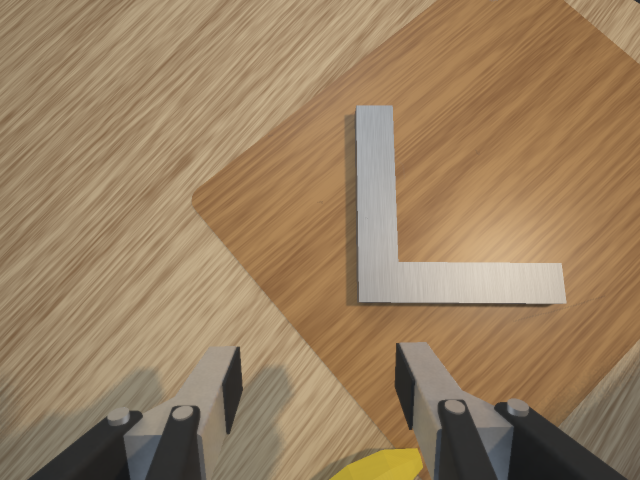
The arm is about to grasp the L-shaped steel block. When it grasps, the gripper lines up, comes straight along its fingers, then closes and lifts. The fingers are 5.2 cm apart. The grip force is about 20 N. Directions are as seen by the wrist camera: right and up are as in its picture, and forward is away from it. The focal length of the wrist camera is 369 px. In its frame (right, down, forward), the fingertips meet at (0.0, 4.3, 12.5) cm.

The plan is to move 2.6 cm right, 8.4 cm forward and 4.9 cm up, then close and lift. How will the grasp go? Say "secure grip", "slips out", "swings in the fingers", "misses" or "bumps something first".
secure grip

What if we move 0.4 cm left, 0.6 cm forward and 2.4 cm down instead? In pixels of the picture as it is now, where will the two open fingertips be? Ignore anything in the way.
(233, 430) and (380, 427)

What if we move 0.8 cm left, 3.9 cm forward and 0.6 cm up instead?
(241, 325) and (358, 322)

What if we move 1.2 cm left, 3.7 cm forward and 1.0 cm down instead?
(231, 360) and (350, 358)

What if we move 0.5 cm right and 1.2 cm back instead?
(249, 382) and (419, 378)
